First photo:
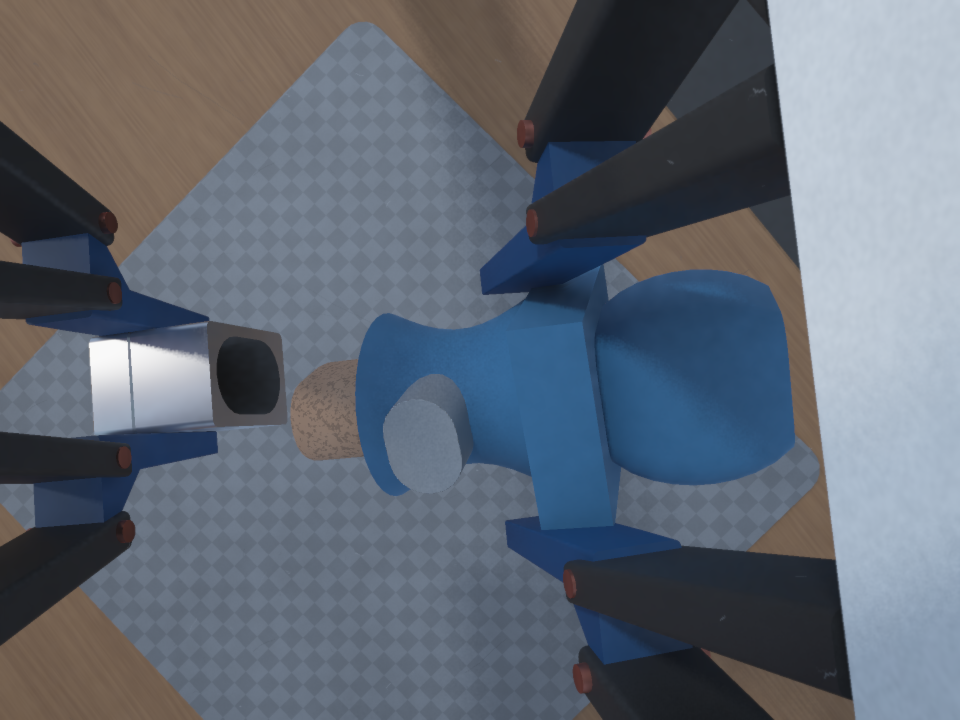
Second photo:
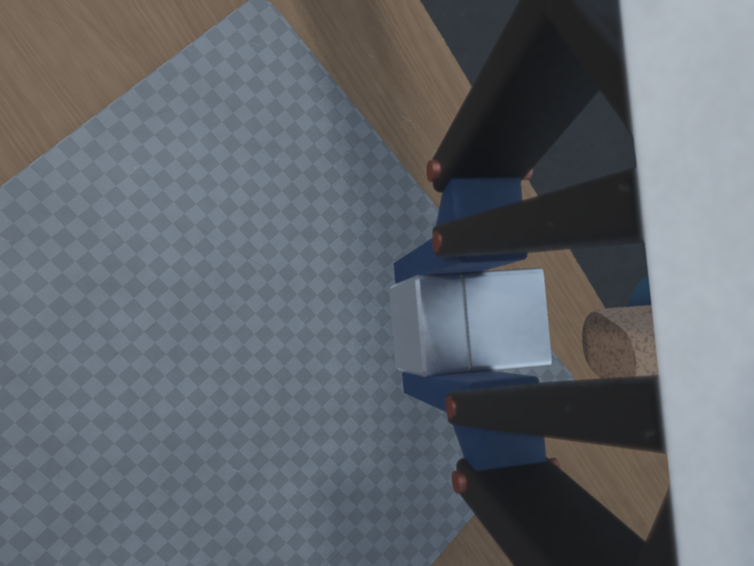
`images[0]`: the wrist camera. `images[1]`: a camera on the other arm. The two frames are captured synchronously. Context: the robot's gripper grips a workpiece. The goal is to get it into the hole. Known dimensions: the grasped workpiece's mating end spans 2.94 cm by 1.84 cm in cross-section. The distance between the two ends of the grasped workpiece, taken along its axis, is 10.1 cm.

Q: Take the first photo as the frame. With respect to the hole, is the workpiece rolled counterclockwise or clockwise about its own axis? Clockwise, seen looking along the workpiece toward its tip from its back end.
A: Counterclockwise
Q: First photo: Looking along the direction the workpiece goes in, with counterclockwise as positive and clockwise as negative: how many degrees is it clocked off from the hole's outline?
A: 21.9°
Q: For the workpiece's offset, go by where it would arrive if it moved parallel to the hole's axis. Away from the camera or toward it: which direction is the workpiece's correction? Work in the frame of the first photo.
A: Away from the camera.
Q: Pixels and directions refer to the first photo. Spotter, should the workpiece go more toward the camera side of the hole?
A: No
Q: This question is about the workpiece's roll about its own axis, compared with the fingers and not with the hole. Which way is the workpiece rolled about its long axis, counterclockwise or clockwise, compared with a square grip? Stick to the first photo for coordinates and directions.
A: Counterclockwise
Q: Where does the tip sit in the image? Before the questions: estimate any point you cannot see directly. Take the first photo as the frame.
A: [317, 410]
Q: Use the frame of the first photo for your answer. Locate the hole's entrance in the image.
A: [250, 376]
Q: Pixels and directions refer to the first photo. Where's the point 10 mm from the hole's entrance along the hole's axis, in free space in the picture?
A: [287, 371]
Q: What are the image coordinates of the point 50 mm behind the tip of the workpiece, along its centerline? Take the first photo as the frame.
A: [530, 388]
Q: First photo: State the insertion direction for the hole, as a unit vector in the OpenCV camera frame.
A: [-0.96, 0.11, 0.25]
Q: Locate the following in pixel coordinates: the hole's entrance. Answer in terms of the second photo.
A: [520, 318]
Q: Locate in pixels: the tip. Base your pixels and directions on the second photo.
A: [607, 351]
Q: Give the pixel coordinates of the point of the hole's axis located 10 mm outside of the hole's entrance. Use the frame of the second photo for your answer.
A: [555, 315]
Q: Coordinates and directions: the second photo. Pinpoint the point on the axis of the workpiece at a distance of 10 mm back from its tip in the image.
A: [641, 348]
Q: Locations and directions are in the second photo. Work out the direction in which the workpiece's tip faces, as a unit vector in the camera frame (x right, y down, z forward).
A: [-0.98, 0.06, -0.17]
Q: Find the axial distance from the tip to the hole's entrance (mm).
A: 20.5 mm
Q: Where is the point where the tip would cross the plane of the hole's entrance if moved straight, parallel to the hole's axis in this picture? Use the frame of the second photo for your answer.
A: [533, 357]
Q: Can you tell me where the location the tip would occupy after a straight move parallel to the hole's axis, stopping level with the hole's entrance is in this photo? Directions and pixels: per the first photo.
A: [238, 419]
